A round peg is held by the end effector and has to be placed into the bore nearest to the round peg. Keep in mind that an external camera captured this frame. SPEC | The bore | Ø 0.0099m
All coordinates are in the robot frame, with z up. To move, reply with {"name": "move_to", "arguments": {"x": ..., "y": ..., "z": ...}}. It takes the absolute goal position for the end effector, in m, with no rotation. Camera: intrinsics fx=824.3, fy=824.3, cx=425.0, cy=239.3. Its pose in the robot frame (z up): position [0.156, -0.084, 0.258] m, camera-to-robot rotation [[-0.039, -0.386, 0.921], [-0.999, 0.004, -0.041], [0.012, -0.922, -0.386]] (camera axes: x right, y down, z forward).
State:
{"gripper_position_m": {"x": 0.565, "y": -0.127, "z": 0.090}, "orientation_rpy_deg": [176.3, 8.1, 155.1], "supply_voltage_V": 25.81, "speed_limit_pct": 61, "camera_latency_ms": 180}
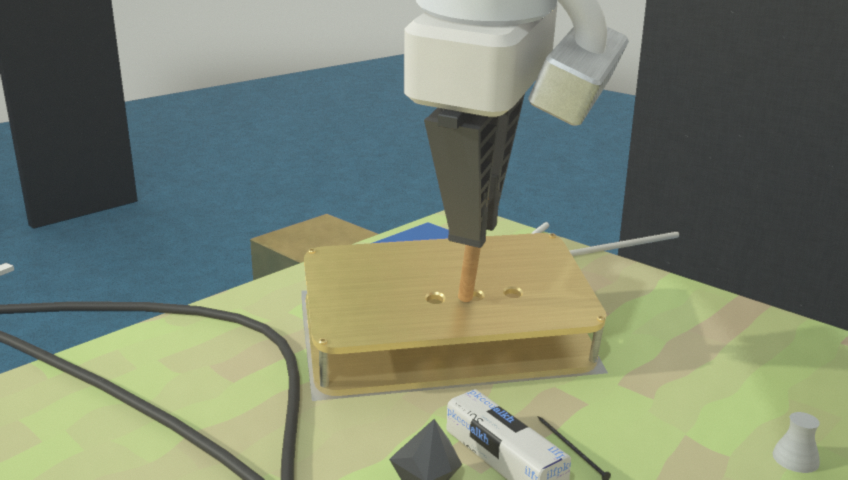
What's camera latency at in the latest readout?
180 ms

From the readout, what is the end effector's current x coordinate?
0.565
